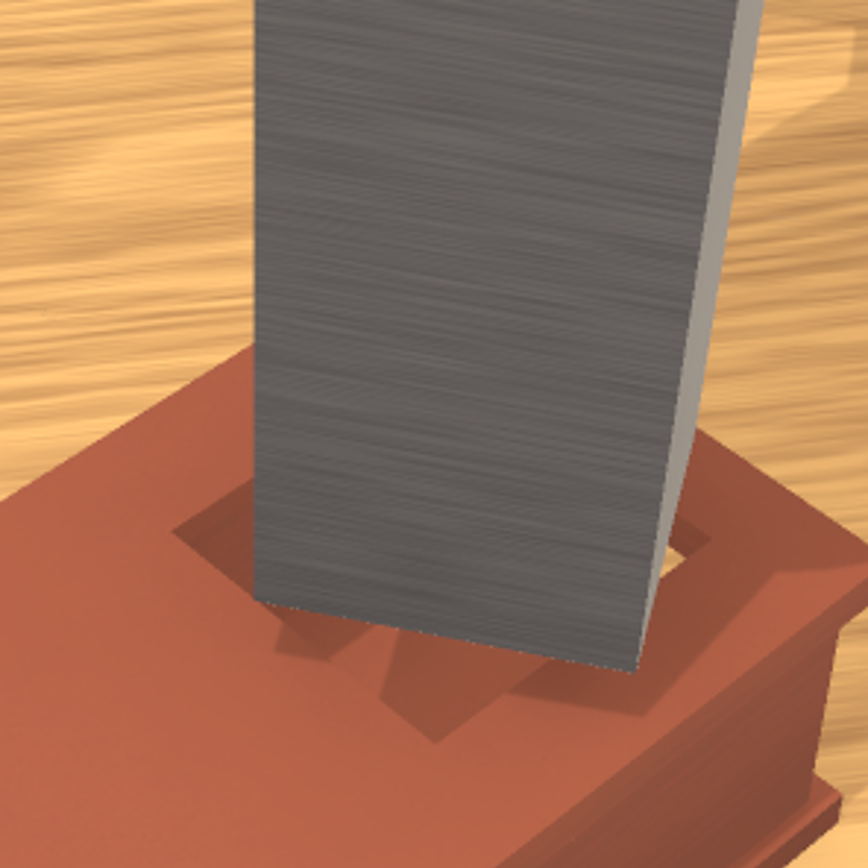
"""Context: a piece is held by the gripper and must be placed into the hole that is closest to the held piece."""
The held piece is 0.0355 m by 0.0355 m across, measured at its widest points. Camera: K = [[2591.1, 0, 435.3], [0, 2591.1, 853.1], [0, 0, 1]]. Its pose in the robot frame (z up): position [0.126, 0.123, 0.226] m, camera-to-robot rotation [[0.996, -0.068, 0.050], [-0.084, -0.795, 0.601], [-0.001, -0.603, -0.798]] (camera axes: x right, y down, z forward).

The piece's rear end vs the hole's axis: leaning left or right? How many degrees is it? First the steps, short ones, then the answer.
Lower end at [482, 518]
50 mm back along its center line: [523, 45]
If it were straight, that would be at [490, 76]
The difference has a component of 32.8 px right
At about 12.45 px/mm, that's 32.8 / 12.45 = 2.6 mm
Its rear end leans asin(2.6 / 50) = 3° that way, so its lower end points left
So: Right, 3 degrees
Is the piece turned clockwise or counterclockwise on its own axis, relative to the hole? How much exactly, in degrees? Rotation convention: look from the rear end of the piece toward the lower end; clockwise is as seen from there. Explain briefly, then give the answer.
Across its lower end, its midline runs from [308, 486] to [658, 551]
Matched to the hole, that would run from [360, 431] to [612, 611]
So it's rolled about 34° counterclockwise
So: Counterclockwise, 34 degrees
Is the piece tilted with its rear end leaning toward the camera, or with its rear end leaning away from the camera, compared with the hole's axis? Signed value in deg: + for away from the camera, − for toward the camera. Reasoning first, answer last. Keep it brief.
Lower end at [482, 518]
50 mm back along its center line: [523, 45]
If it were straight, that would be at [490, 76]
The difference has a component of 33.1 px away from the camera
At about 7.64 px/mm, that's 33.1 / 7.64 = 4.3 mm
Its rear end leans asin(4.3 / 50) = 5° that way, so its lower end points toward the camera
So: 5
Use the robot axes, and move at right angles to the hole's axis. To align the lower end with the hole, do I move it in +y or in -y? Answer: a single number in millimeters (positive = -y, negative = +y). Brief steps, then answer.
Move right ≈ -4.0 mm, along [1.00, -0.10, 0.00]
Move away from the camera ≈ 3.8 mm, along [0.10, 1.00, 0.00]
y: -4.0 × -0.1 + 3.8 × 1.0 = 4.2 mm
So: -4.2
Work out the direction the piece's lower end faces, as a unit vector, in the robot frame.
[-0.06, -0.08, -0.99]
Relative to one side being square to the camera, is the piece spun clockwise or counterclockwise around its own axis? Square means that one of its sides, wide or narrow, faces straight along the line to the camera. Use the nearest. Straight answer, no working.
Clockwise
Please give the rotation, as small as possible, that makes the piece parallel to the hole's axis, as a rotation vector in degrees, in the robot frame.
[5, -3, 0]
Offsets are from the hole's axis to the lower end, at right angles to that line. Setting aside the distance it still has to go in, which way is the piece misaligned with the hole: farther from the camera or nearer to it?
Nearer
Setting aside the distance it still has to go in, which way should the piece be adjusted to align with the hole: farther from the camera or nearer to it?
Farther
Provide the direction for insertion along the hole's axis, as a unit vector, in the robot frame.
[0.00, 0.00, -1.00]
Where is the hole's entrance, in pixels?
[441, 535]
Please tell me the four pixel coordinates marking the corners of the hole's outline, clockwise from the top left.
[170, 531], [446, 350], [712, 539], [435, 744]
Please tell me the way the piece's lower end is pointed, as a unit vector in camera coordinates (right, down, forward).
[-0.05, 0.67, 0.74]
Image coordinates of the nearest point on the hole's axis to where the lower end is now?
[441, 489]
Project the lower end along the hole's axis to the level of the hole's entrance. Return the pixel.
[481, 563]
